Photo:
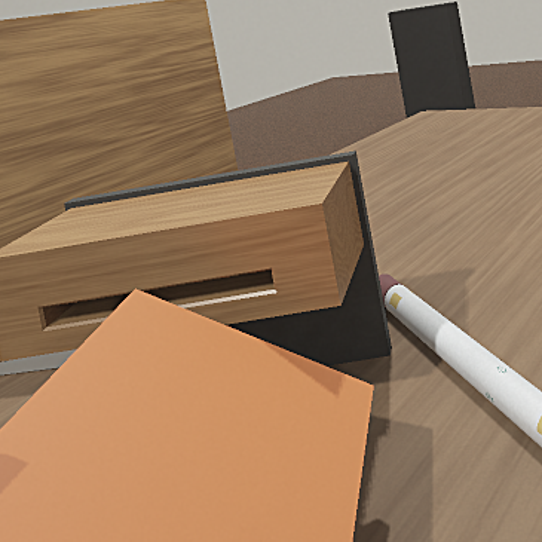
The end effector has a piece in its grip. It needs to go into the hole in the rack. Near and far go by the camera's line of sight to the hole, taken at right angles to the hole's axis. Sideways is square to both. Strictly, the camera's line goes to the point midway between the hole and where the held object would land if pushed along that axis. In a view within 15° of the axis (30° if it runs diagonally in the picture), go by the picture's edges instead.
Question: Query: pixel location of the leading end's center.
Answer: [252, 346]
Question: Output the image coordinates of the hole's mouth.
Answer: [157, 299]
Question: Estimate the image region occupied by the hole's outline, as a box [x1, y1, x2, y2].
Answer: [40, 270, 274, 328]
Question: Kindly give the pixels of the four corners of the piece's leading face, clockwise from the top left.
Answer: [135, 288], [373, 385], [365, 403], [127, 306]
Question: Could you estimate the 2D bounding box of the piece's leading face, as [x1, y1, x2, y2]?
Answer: [127, 288, 373, 403]
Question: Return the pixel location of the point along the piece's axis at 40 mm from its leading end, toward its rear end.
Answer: [182, 490]
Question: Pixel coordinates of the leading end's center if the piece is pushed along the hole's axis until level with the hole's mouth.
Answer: [270, 314]
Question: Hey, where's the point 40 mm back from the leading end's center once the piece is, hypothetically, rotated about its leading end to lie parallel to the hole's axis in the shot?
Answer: [168, 490]
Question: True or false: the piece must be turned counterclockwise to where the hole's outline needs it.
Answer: True
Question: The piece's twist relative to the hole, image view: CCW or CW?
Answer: CW
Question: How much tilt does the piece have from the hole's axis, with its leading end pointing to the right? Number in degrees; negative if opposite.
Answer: -3
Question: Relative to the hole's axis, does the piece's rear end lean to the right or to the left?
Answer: Right
